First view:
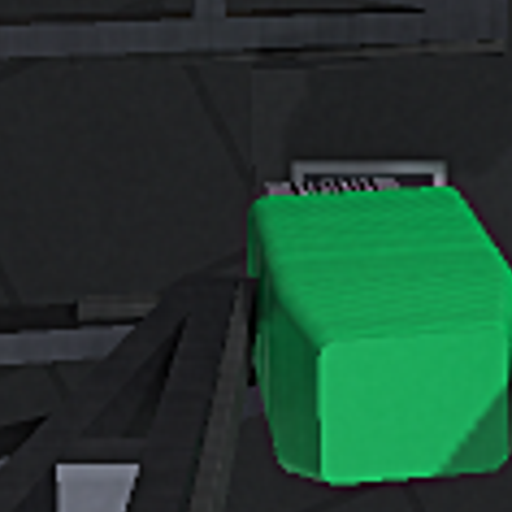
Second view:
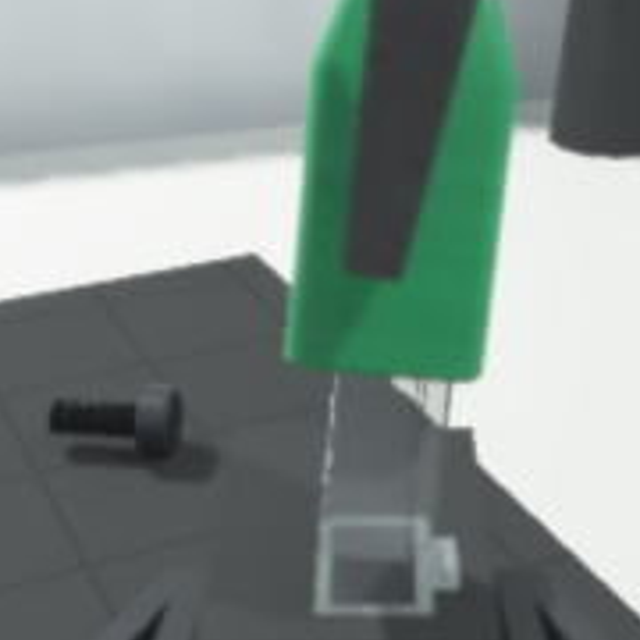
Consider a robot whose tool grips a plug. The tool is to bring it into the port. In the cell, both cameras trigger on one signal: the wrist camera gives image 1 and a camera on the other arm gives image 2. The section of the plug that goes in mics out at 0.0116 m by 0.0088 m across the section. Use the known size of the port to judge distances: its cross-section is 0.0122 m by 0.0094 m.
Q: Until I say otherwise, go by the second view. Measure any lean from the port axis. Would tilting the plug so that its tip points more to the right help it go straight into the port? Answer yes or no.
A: yes

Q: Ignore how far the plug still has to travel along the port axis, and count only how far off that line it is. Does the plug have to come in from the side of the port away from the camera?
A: No

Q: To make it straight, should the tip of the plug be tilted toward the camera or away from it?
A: The tip should be tilted 10° away from the camera.

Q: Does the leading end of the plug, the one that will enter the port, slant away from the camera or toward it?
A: toward

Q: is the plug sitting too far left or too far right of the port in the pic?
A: too far left
